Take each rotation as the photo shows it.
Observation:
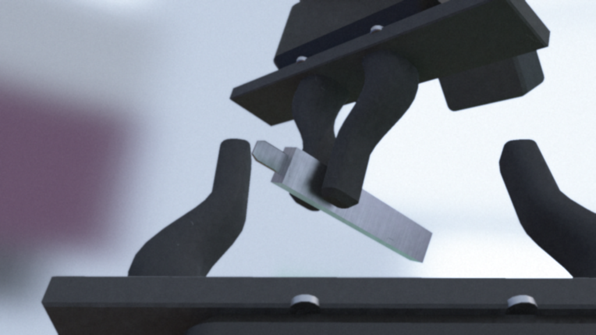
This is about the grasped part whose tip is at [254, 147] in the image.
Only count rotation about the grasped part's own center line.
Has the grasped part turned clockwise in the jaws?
Yes
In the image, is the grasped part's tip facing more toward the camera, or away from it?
Toward
